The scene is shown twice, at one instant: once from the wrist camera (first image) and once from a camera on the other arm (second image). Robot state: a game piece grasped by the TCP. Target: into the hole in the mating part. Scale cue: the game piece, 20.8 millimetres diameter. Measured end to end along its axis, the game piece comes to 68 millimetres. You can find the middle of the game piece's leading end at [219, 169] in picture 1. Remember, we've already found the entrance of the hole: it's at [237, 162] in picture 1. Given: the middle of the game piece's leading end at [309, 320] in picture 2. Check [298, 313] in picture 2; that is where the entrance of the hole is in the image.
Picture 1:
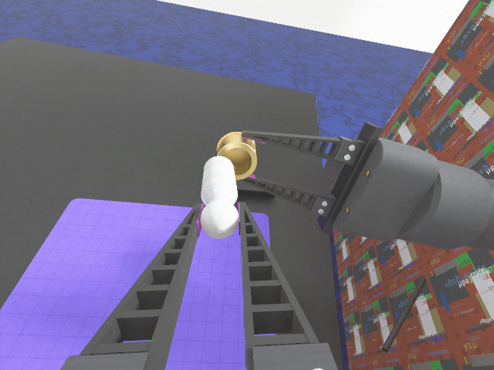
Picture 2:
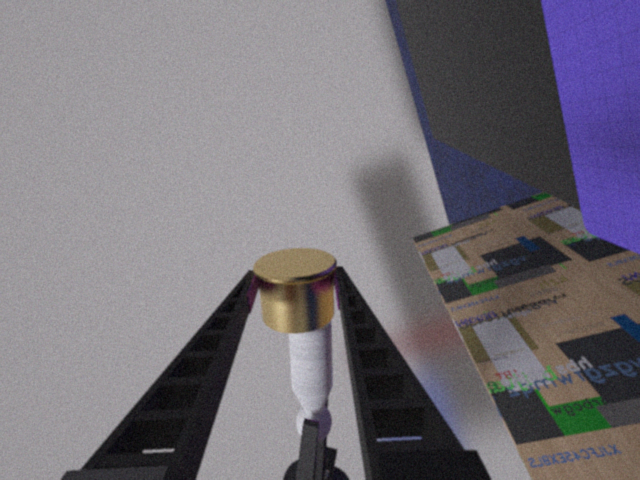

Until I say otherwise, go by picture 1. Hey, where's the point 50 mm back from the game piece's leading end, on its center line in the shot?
[219, 209]

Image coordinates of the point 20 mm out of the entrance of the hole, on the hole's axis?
[237, 173]

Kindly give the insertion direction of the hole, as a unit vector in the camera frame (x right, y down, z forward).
[-0.05, -0.46, 0.89]

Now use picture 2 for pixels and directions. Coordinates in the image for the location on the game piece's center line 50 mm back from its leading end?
[313, 407]

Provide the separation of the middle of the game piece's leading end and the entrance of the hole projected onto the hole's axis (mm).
11.6 mm

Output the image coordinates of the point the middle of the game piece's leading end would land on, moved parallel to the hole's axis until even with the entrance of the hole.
[308, 298]

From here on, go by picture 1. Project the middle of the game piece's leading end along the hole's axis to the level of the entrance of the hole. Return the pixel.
[219, 163]

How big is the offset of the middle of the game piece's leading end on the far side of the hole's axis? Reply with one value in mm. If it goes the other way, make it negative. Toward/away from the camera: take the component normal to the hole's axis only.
1.9

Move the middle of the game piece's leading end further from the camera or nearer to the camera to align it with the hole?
Nearer

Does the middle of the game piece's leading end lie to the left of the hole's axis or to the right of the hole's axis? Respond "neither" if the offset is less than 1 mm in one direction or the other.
Left

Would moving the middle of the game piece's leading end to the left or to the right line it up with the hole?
Right

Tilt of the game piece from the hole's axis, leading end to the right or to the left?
Left

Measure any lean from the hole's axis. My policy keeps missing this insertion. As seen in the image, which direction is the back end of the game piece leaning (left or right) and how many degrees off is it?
Right, 3 degrees

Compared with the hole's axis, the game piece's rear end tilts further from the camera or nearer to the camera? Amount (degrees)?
0 degrees
